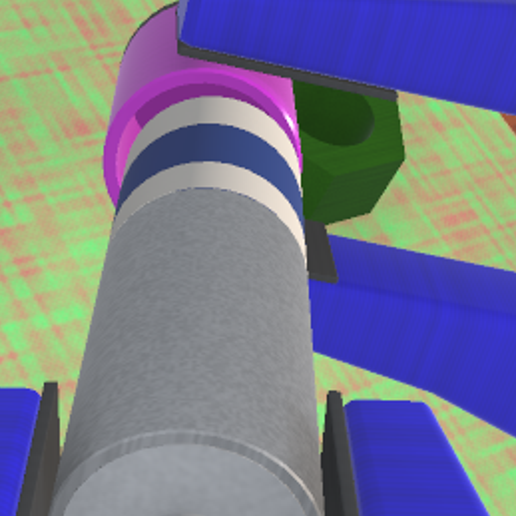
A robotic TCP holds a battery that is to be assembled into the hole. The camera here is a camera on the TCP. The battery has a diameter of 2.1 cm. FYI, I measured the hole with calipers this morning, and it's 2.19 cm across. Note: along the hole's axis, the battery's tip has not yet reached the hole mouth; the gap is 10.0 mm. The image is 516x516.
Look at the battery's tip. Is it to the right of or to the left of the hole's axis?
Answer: Right
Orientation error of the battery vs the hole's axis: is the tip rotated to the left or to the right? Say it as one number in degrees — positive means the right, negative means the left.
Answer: 1
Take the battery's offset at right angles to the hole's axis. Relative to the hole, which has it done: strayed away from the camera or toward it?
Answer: toward
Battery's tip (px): [212, 180]
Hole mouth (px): [201, 167]
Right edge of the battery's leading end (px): [300, 183]
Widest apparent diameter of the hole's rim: 172 px
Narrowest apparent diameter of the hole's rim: 161 px
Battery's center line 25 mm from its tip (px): [205, 275]
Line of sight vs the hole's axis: 22 degrees
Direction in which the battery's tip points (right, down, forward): [0.05, -0.56, 0.83]
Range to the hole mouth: 16.7 cm
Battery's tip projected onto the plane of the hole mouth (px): [212, 149]
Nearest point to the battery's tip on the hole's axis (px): [200, 199]
